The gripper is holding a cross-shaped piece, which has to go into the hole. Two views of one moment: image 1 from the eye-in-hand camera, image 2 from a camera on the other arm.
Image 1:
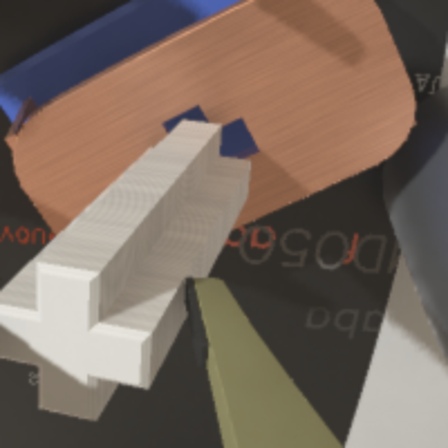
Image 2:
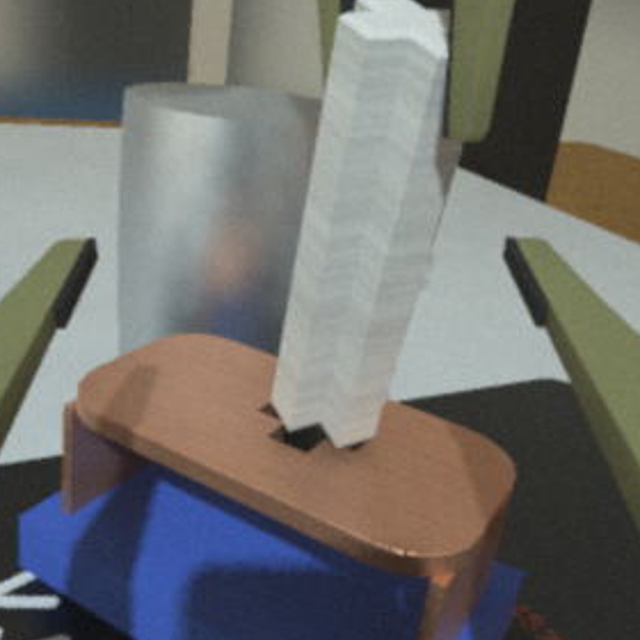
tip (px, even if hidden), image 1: (200, 170)
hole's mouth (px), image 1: (204, 156)
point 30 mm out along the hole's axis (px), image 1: (211, 209)
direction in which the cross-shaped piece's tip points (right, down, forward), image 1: [0.34, -0.44, 0.83]
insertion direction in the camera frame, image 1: [0.07, -0.57, 0.82]
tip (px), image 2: (327, 405)
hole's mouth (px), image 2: (316, 421)
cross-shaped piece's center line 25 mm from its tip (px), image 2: (346, 326)
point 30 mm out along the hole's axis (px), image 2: (332, 306)
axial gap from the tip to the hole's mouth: 5 mm
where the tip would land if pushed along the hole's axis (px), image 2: (325, 422)
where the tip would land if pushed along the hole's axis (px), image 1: (199, 163)

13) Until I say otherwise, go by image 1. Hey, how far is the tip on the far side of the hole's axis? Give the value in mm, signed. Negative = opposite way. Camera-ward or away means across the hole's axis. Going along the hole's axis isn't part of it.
2

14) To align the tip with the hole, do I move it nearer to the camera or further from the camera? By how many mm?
2 mm nearer

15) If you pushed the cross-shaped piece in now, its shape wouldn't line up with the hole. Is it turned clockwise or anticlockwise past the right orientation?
It's turned clockwise past it.

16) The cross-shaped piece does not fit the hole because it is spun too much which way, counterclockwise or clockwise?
clockwise

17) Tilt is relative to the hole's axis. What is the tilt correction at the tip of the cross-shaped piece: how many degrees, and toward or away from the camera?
9° toward the camera

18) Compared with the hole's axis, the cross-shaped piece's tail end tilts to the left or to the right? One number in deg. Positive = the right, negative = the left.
-14

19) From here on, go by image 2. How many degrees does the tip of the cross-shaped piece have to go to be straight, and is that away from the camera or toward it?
17°, toward the camera

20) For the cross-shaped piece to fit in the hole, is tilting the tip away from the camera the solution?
No

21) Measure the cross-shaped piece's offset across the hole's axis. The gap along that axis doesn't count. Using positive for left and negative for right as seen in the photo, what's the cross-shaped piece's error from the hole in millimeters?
-2 mm

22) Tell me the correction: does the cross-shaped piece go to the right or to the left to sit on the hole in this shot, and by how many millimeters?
To the left, 2 millimeters
